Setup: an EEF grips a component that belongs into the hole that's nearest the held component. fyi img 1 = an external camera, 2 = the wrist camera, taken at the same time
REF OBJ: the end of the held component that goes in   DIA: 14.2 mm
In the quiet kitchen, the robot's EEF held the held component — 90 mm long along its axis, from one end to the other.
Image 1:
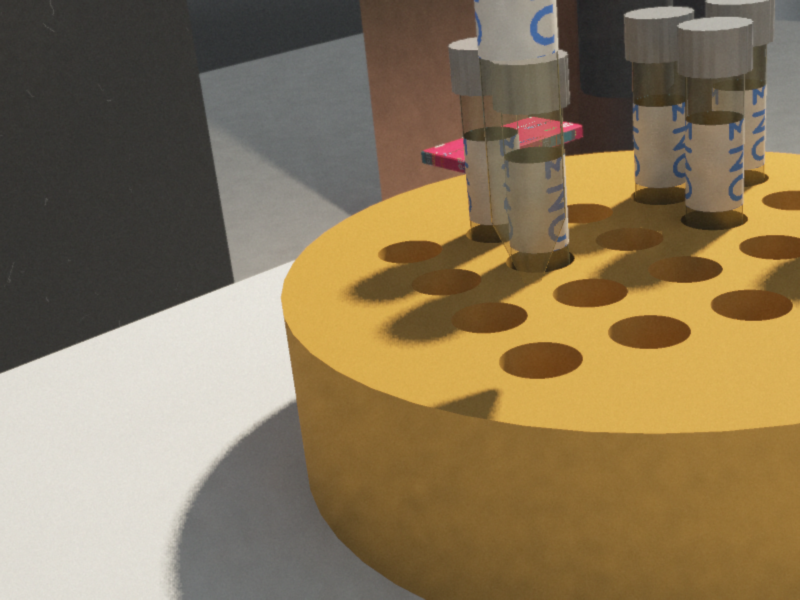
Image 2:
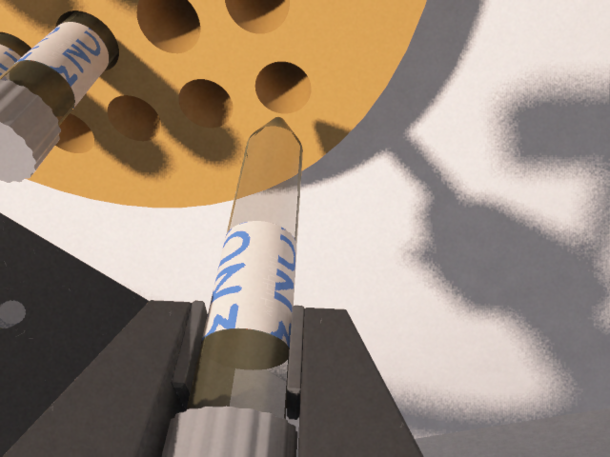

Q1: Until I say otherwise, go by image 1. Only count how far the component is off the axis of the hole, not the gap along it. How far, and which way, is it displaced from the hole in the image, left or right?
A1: 0.7 mm left
